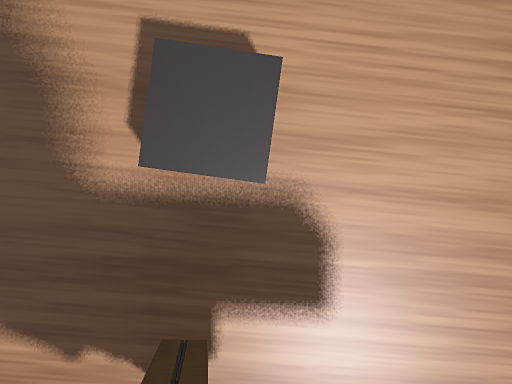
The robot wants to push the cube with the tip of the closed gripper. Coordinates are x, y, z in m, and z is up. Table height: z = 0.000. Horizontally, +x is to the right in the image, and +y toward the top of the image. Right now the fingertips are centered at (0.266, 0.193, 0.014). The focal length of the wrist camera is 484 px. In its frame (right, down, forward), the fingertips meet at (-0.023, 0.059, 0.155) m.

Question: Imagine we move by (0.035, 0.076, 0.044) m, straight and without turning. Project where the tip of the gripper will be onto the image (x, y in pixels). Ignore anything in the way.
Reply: (316, 122)

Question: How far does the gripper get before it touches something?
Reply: All the way
